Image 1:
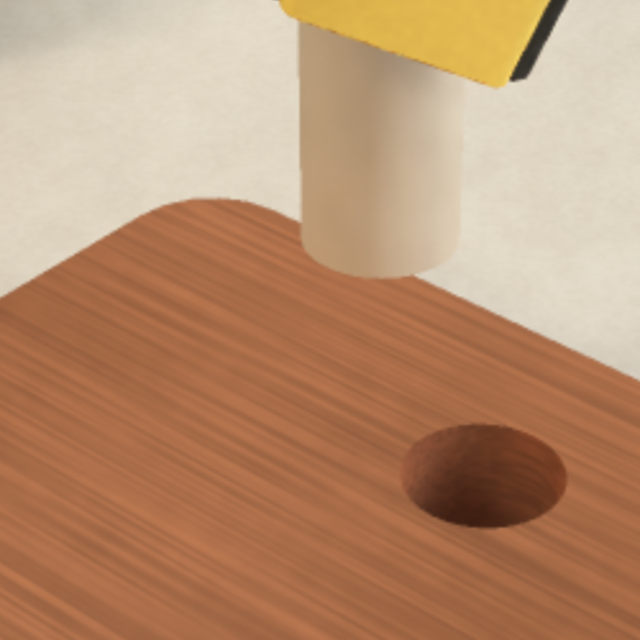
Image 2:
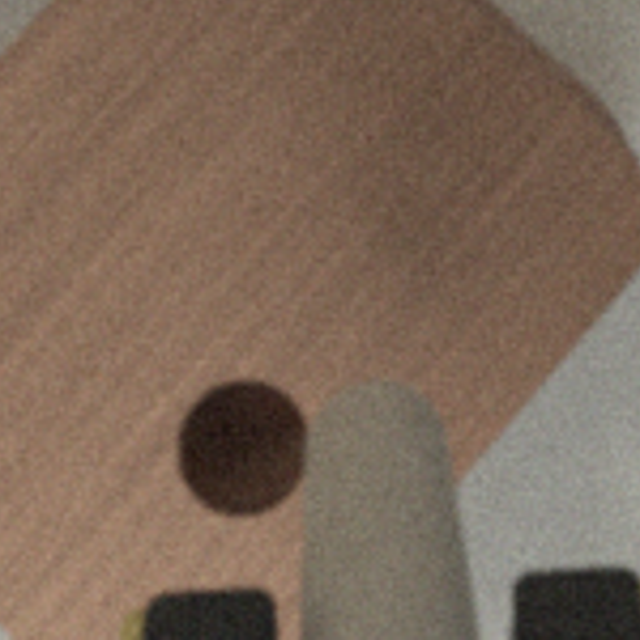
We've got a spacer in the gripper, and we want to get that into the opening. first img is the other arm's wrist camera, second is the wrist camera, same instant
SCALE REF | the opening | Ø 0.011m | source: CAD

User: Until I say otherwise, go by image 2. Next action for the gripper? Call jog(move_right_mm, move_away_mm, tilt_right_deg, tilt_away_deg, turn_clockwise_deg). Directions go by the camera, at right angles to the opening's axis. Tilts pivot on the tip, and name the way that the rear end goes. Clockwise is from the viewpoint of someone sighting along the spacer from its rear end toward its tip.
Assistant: jog(-10.3, 7.2, -2, 1, 0)
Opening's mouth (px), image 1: (483, 474)
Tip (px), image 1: (380, 236)
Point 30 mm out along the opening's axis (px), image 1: (504, 68)
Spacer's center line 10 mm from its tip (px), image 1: (381, 100)
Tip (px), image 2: (376, 453)
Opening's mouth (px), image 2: (243, 448)
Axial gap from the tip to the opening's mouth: 11.6 mm
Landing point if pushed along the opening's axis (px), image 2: (376, 365)
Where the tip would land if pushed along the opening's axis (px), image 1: (378, 378)
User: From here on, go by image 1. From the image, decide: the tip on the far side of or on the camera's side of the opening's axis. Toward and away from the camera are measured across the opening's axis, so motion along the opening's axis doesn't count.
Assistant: Far side
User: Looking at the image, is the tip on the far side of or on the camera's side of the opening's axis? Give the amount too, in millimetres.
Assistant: 10.3 mm to the far side
